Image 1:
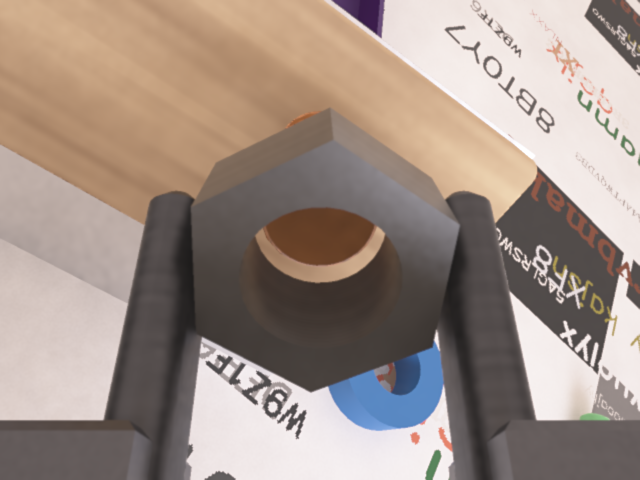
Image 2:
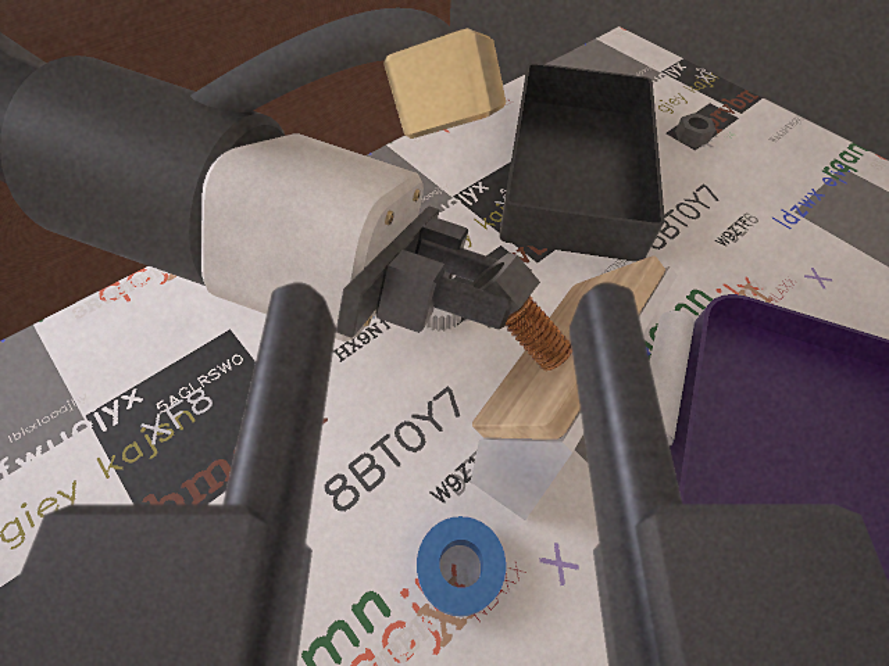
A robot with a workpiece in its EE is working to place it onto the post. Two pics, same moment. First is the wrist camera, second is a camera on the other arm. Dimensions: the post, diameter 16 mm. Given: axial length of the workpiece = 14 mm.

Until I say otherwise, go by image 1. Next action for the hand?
It's lined up and straight, so slide it straight on.

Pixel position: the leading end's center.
(320, 225)

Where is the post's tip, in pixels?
(320, 217)

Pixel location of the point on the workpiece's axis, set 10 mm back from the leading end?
(320, 265)

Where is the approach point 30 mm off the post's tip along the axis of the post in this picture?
(320, 376)

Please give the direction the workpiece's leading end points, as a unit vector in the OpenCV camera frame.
[-0.01, -0.45, 0.89]

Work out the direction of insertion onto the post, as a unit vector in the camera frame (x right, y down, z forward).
[0.00, -0.45, 0.89]

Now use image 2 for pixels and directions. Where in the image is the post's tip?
(514, 307)

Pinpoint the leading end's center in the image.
(510, 303)

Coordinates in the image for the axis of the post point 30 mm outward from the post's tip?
(463, 249)

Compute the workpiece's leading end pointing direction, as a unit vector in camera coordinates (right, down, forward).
[0.66, 0.72, 0.23]

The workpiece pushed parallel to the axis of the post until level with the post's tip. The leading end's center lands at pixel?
(514, 307)

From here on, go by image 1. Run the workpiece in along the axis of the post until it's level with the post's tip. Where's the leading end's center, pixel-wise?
(320, 217)
